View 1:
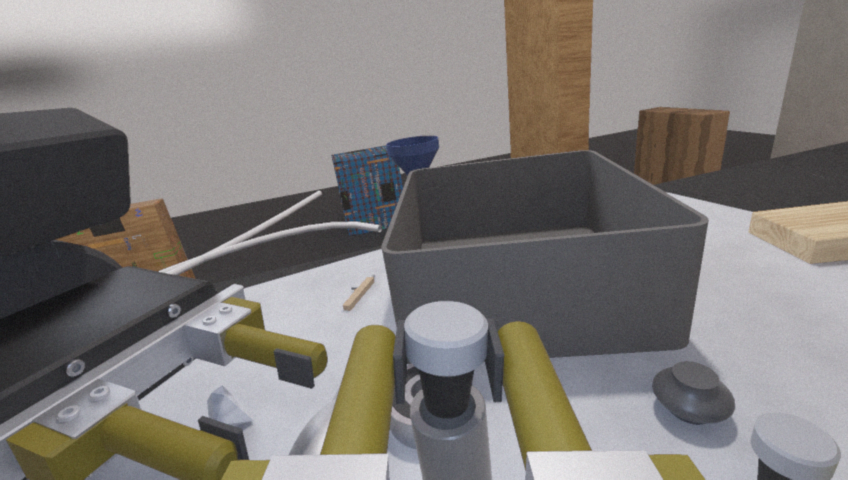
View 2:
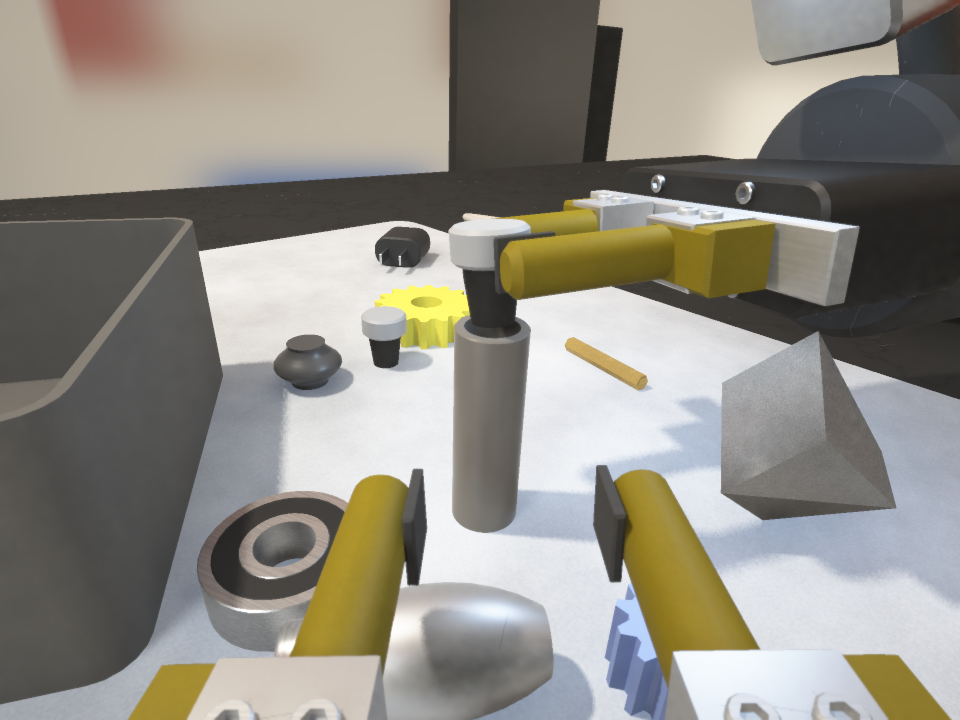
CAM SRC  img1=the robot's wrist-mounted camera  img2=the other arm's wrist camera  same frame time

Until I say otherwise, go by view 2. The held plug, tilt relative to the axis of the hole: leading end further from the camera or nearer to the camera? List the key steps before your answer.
Leading end at [493, 320]
20 mm back along its center line: [489, 241]
If it were straight, that would be at [496, 242]
The difference has a component of 1.7 px further from the camera
At about 1.11 px/mm, that's 1.7 / 1.11 = 1.5 mm
Its rear end leans asin(1.5 / 20) = 4° that way, so its leading end points nearer to the camera
Final answer: Nearer

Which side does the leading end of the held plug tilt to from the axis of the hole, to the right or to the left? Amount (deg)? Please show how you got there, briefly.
Leading end at [493, 320]
20 mm back along its center line: [489, 241]
If it were straight, that would be at [496, 242]
The difference has a component of 7.2 px to the left
At about 4.22 px/mm, that's 7.2 / 4.22 = 1.7 mm
Its rear end leans asin(1.7 / 20) = 5° that way, so its leading end points to the right
Final answer: 5 deg right
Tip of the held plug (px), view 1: [446, 401]
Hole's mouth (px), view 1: [447, 406]
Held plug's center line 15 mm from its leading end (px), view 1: [446, 351]
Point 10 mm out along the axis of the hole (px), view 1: [442, 375]
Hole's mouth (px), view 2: [492, 326]
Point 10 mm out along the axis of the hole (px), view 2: [494, 288]
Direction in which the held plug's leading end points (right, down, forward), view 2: [0.05, 0.93, 0.37]
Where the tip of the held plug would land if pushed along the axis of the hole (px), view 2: [492, 326]
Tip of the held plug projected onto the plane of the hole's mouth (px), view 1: [447, 406]
